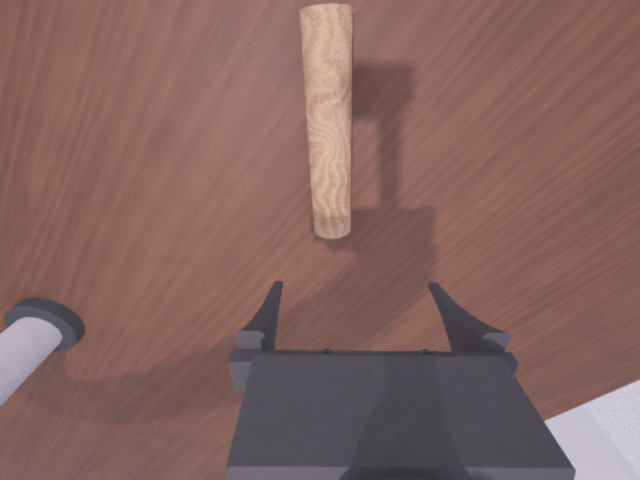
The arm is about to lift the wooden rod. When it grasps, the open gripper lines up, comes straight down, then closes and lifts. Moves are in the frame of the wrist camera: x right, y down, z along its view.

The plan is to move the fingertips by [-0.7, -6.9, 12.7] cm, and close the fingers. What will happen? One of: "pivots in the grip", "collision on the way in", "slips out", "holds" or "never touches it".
holds

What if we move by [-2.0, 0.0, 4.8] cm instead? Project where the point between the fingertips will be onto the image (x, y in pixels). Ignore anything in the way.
[318, 273]

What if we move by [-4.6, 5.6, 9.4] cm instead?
[289, 331]

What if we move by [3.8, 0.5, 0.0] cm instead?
[427, 294]

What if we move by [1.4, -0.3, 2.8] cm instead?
[372, 272]
